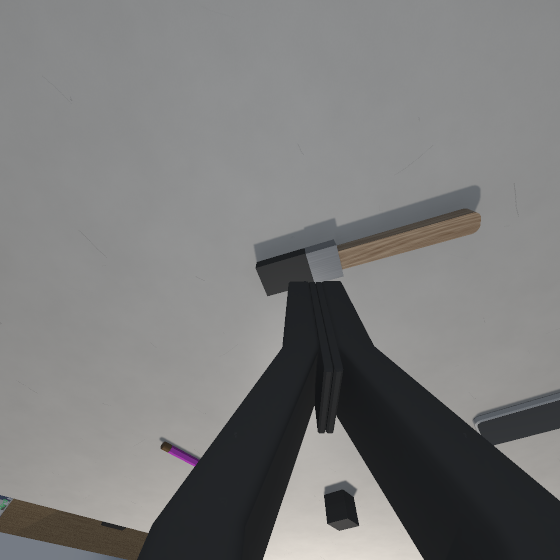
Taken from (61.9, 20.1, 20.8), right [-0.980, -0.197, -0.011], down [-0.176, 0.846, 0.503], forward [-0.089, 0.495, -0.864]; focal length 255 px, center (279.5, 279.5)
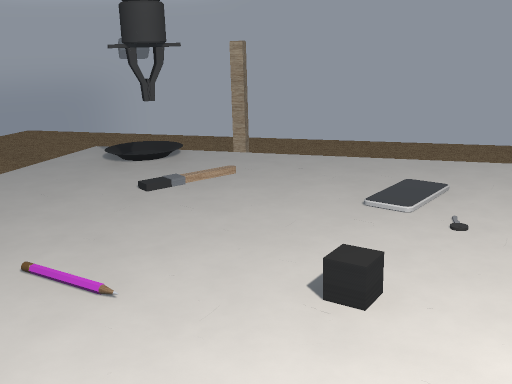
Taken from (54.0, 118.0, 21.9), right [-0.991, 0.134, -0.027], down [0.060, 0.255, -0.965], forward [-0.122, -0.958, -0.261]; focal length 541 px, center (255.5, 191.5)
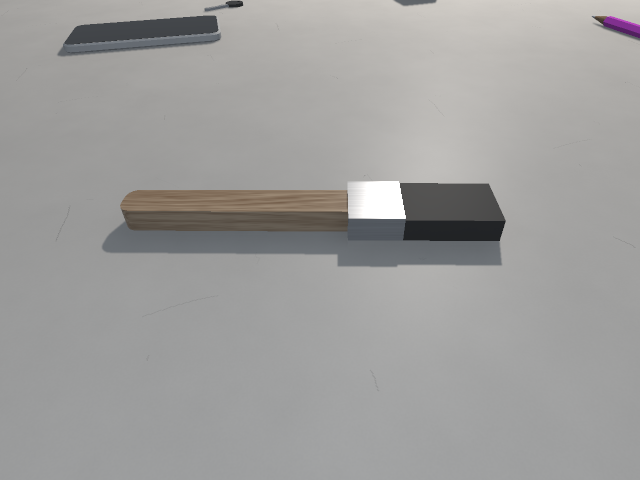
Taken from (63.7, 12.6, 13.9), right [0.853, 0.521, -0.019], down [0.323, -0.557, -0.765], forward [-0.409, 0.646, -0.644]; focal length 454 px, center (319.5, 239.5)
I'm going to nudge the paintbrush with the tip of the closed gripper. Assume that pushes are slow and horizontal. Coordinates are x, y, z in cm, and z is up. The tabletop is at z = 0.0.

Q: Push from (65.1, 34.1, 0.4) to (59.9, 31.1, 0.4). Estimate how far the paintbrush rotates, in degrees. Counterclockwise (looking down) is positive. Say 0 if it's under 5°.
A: 0
